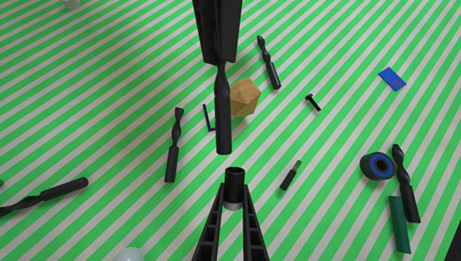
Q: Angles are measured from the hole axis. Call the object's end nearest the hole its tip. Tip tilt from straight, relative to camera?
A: 3.5° toward the camera.
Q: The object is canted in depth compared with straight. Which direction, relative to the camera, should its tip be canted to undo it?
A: Away from the camera
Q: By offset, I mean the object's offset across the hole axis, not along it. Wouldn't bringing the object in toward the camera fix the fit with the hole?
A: No
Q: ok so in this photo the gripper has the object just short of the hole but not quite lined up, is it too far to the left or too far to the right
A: too far to the left
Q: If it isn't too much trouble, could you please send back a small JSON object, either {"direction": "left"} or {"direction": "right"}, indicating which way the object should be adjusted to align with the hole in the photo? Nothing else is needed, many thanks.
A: {"direction": "right"}
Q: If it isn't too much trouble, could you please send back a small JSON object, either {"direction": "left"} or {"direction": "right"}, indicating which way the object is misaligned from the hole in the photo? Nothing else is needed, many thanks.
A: {"direction": "left"}
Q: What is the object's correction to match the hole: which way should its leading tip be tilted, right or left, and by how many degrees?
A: Left, 5.7 degrees
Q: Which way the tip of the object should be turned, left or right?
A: It should be turned to the left.
